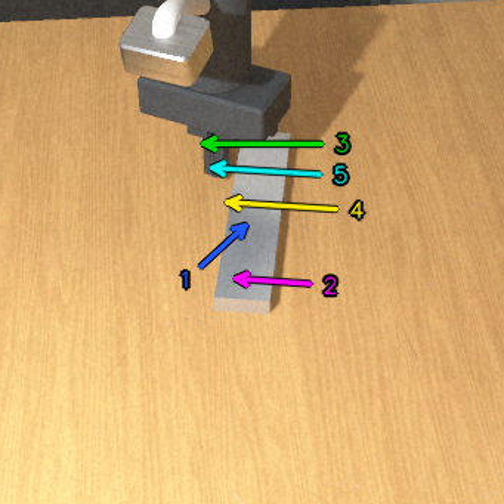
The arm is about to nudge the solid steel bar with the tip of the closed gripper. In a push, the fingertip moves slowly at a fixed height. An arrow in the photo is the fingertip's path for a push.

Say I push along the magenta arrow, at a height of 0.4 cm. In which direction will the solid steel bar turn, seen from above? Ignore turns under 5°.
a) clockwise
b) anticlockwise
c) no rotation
a
